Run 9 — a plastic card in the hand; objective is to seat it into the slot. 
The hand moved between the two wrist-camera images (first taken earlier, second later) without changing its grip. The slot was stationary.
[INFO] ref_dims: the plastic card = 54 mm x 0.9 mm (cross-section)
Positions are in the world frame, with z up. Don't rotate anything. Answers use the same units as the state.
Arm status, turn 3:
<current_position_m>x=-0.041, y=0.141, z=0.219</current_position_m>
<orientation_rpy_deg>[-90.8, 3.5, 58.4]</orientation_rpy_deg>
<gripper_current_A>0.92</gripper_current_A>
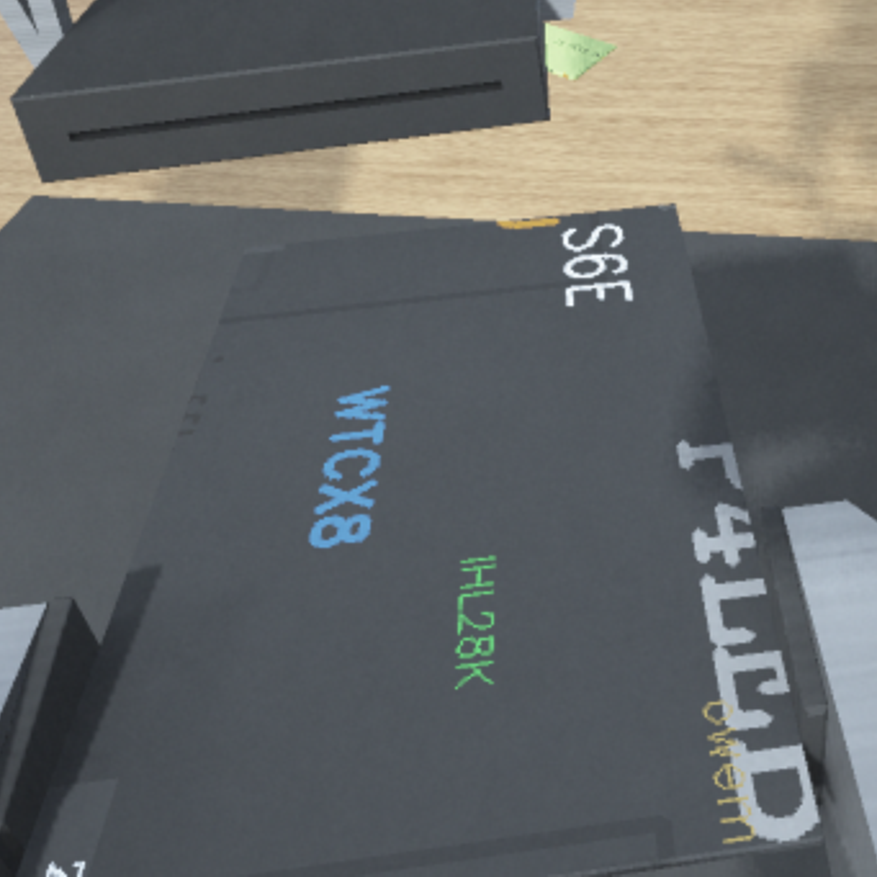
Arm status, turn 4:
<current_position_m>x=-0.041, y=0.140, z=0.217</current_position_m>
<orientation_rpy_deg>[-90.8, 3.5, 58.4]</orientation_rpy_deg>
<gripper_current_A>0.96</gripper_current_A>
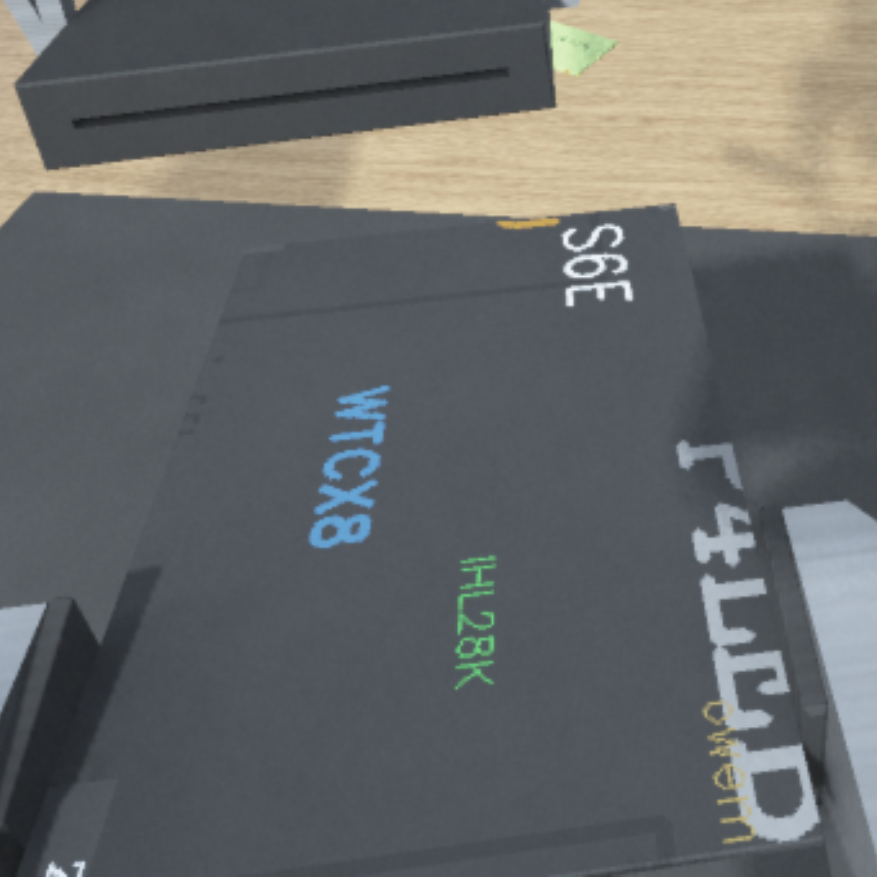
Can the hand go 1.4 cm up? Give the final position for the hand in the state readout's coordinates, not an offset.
x=-0.041, y=0.140, z=0.231
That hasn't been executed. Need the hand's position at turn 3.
x=-0.041, y=0.141, z=0.219
